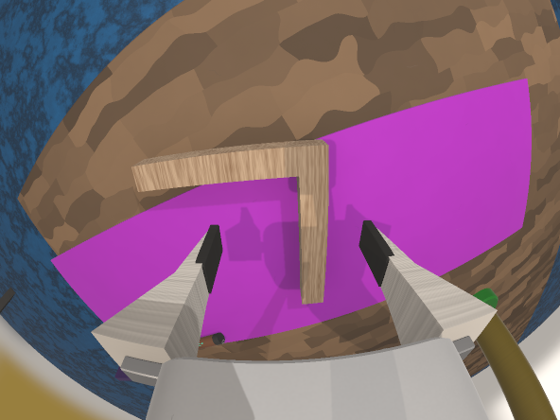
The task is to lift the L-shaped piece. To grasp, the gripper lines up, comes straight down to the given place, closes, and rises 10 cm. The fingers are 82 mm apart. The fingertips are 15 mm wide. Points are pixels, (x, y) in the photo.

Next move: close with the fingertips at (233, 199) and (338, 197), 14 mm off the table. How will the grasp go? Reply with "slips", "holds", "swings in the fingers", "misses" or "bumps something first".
holds
